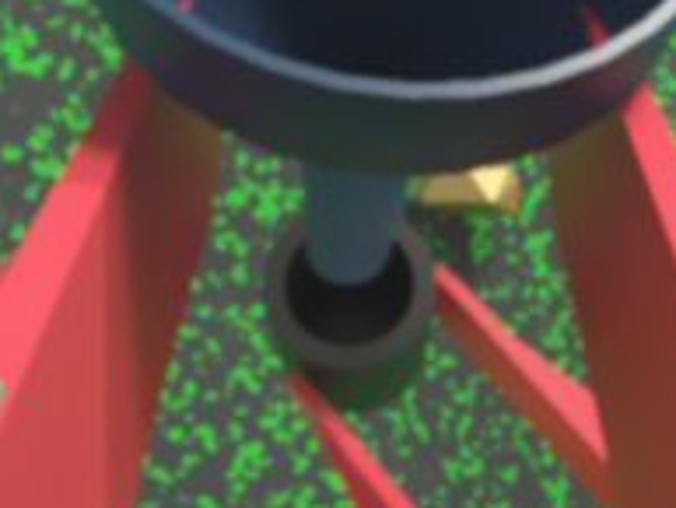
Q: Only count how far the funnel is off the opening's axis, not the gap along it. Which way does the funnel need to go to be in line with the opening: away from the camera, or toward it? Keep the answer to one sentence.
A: It needs to go away from the camera.
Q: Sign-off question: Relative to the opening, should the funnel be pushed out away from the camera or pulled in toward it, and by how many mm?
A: Out away from the camera, 4.8 mm
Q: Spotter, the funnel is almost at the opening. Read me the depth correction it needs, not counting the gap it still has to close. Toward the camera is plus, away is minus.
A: -4.8 mm
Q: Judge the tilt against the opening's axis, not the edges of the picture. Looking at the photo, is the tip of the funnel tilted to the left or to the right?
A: To the left.
